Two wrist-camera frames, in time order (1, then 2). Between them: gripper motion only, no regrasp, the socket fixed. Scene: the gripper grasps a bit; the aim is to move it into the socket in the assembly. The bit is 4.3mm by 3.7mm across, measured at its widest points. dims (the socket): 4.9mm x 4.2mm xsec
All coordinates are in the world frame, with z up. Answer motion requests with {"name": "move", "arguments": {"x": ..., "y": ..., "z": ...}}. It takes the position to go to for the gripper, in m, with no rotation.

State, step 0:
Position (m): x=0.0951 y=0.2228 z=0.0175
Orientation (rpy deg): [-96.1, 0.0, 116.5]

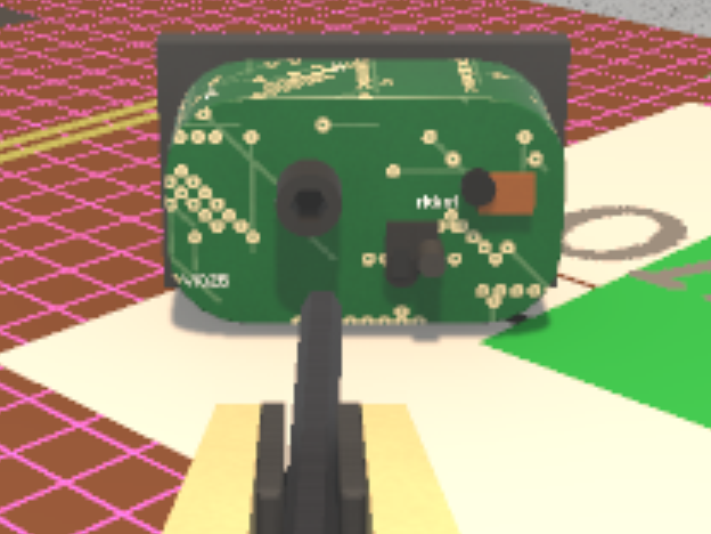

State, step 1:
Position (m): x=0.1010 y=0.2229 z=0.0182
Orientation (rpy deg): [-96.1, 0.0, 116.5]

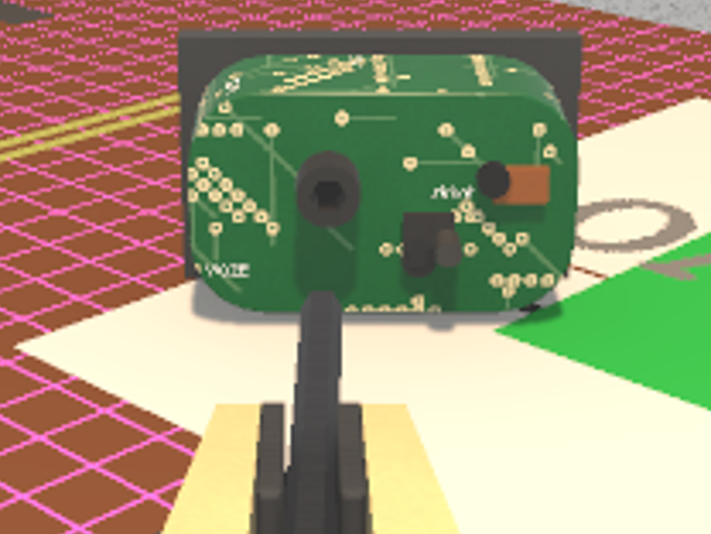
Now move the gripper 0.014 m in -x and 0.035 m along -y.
{"name": "move", "arguments": {"x": 0.0870, "y": 0.1879, "z": 0.0182}}
